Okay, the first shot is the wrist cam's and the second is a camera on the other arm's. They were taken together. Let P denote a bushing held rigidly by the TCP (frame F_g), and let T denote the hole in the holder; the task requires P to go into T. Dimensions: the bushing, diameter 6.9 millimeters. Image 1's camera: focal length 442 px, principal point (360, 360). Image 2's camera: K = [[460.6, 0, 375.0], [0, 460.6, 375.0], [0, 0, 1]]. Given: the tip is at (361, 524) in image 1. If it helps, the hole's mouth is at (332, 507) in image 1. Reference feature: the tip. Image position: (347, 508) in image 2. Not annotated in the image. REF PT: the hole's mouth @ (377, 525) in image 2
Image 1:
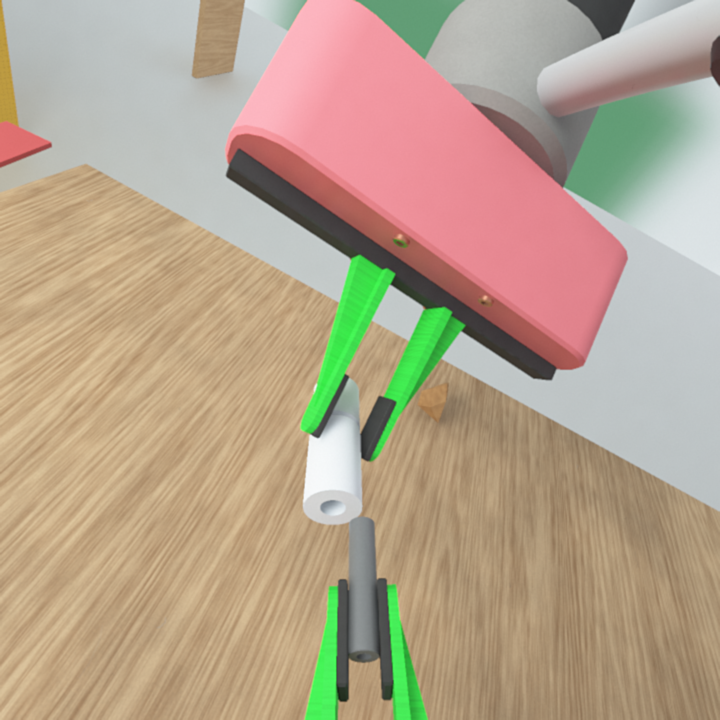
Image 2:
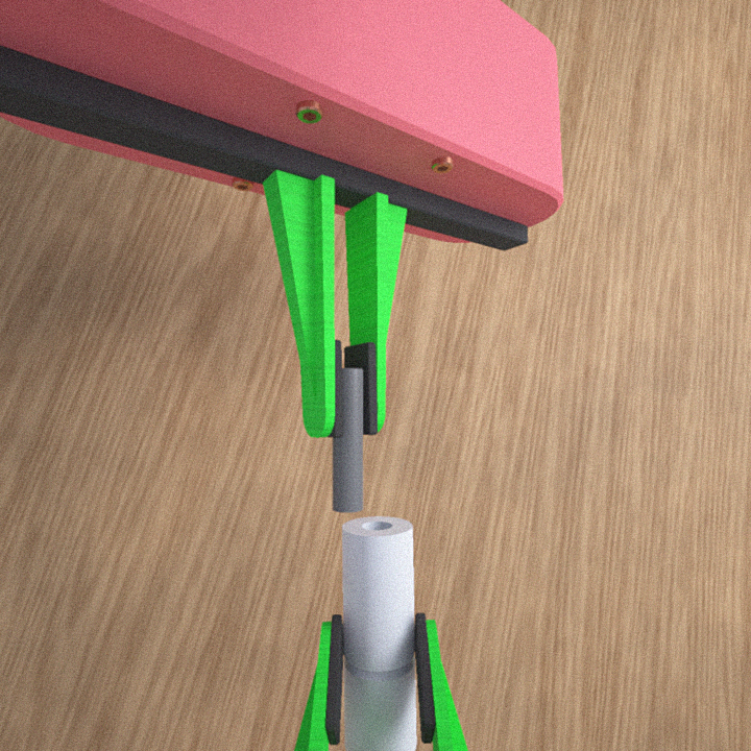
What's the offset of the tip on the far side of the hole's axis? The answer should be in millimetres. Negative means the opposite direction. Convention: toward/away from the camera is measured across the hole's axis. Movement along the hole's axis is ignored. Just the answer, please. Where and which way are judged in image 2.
-4.3
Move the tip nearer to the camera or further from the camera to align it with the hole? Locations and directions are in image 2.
Further
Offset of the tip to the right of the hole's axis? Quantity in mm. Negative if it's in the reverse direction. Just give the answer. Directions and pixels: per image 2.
-6.7
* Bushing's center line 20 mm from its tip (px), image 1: (363, 601)
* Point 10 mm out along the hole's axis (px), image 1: (331, 541)
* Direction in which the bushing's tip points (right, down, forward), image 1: [-0.01, -0.60, 0.80]
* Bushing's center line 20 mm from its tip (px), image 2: (347, 418)
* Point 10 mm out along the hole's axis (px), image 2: (376, 482)
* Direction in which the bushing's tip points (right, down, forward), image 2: [0.00, 1.00, -0.04]
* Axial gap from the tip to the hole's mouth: 5.0 mm
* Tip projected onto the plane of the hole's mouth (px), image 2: (348, 531)
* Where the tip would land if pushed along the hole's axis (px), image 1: (361, 507)
